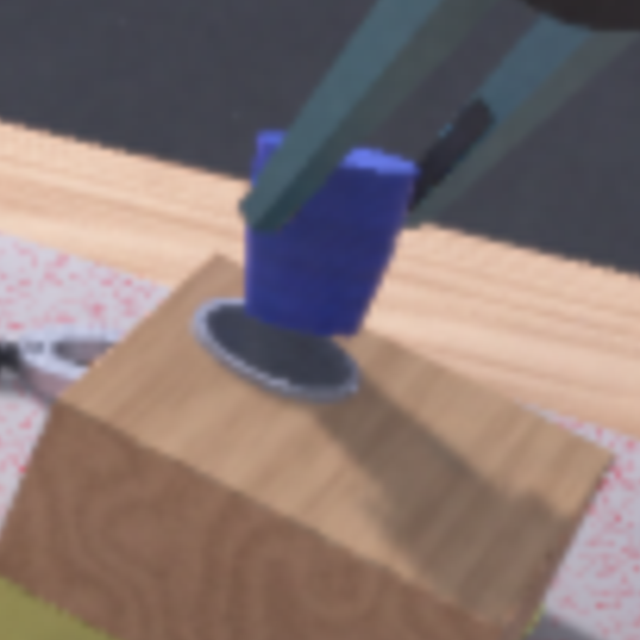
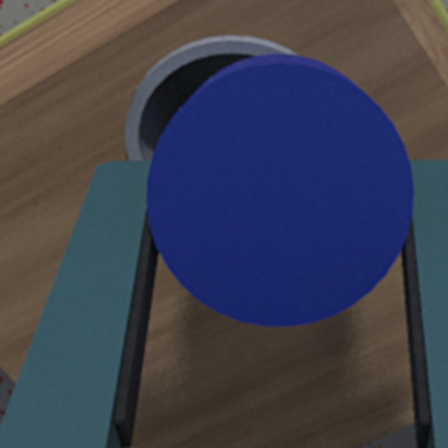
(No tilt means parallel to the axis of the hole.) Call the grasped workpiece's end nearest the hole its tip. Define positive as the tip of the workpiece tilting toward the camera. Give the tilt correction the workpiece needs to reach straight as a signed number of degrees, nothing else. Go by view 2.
17.7

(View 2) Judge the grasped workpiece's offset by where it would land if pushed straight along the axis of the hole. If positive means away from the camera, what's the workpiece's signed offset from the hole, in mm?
-3.1 mm

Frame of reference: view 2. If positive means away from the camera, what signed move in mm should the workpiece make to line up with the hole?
+3.1 mm

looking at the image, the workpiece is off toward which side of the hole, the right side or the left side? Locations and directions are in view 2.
the right side

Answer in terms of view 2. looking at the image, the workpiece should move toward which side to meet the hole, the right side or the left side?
the left side
